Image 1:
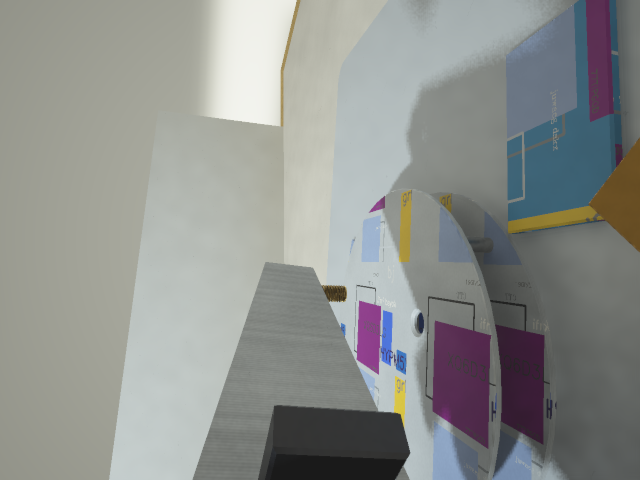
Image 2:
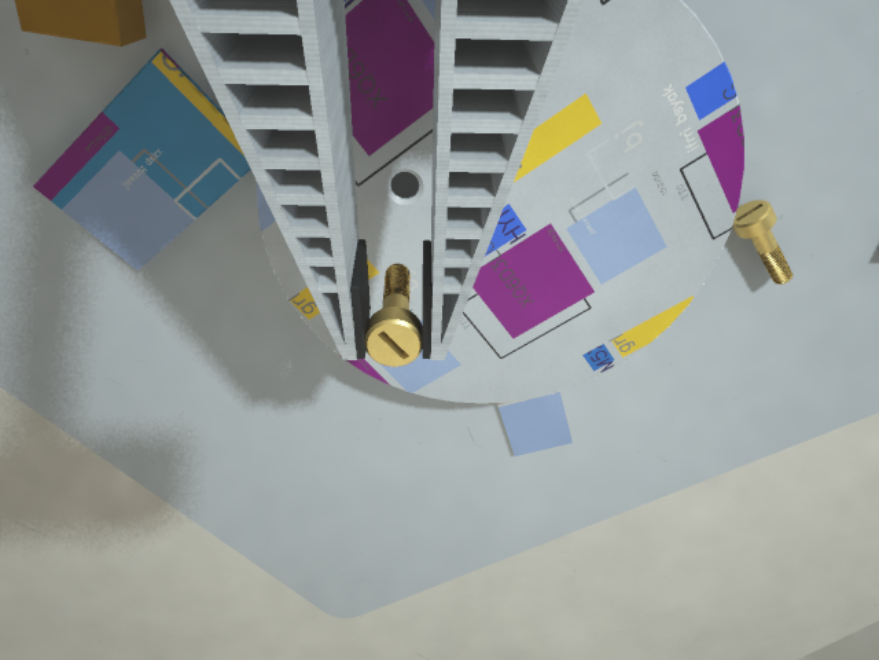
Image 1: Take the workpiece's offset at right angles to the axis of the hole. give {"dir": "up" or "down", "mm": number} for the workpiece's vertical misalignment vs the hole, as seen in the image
{"dir": "up", "mm": 9.4}

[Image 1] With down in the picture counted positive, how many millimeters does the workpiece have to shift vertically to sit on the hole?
9.4 mm

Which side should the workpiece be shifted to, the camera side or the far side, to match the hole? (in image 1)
The camera side, 8.3 mm.
